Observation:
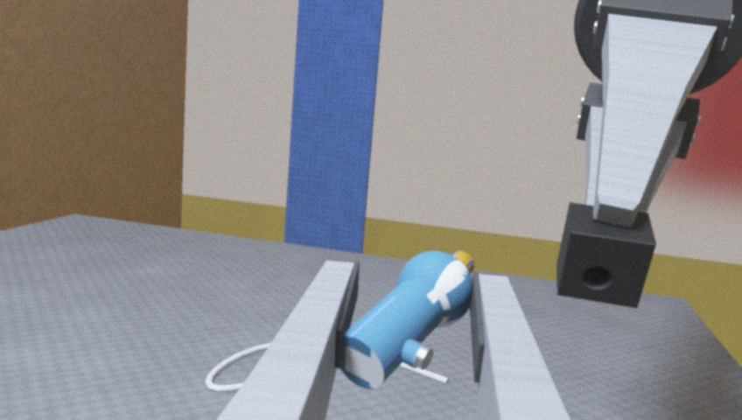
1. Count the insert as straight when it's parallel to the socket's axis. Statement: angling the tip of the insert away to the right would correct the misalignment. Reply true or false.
false
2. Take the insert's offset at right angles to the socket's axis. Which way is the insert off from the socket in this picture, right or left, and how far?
Left, 33.5 mm
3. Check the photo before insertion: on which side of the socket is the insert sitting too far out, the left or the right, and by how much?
The left, 33.5 mm
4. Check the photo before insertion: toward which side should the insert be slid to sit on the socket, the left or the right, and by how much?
The right, 33.5 mm
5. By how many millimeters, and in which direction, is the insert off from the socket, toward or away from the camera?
4.1 mm toward the camera
